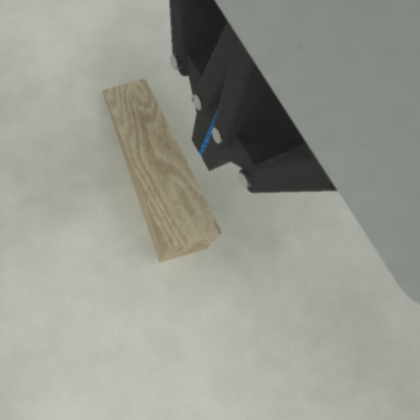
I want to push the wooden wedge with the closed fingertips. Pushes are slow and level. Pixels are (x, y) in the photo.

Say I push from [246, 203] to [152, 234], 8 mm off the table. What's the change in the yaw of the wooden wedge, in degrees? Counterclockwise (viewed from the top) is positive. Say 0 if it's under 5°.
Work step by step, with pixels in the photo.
In the photo, it goes mostly left.
The center of mass is at [161, 182].
The push's line passes below the center of mass.
Pushing left, below the center of mass, turns it clockwise.
Answer: -38
